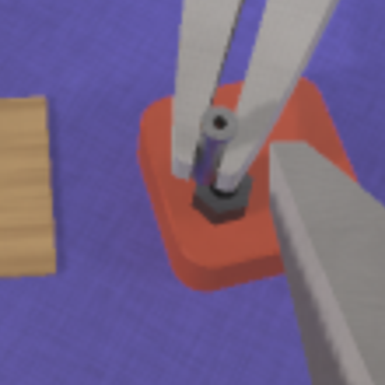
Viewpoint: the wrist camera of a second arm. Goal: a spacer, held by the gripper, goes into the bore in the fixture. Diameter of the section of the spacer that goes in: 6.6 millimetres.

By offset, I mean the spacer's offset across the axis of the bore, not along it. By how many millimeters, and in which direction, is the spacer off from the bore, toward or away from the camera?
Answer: 6 mm toward the camera
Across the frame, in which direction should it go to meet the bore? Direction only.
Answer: right
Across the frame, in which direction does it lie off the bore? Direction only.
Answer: left
